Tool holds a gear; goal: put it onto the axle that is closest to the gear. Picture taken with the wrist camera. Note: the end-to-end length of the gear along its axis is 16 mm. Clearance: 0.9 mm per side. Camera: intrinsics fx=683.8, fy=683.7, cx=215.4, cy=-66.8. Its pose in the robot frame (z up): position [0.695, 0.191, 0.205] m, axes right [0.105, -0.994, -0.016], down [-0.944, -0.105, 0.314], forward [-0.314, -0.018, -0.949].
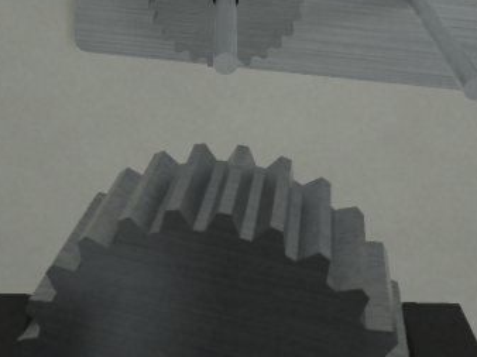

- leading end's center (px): (227, 302)
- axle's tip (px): (225, 63)
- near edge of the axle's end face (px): (225, 53)
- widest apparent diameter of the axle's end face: 24 px
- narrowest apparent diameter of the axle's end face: 22 px
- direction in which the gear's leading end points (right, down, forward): [0.17, -0.15, 0.97]
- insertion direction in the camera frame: [0.02, -0.31, 0.95]
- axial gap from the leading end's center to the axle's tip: 73.9 mm
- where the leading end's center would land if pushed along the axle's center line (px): (227, 48)

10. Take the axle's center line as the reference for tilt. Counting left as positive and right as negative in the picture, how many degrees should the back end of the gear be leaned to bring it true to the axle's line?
-8.7°

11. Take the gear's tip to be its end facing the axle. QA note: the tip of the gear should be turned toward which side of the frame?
Left

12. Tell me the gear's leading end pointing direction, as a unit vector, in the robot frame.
[-0.14, -0.17, -0.98]

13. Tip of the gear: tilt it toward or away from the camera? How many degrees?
Toward, 9.3°

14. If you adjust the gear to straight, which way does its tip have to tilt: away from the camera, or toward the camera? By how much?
Toward the camera, 9.3 degrees

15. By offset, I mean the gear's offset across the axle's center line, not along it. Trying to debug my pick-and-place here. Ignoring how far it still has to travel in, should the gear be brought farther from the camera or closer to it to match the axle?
Farther

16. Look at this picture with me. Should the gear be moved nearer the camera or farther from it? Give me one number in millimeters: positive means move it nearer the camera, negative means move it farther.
-4.3 mm

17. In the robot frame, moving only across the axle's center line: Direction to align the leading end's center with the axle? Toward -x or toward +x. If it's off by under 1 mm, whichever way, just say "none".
-x

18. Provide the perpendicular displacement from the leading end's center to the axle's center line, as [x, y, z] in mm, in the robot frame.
[-4.3, 0.0, 0.0]
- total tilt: 12.7°
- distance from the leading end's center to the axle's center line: 4.3 mm
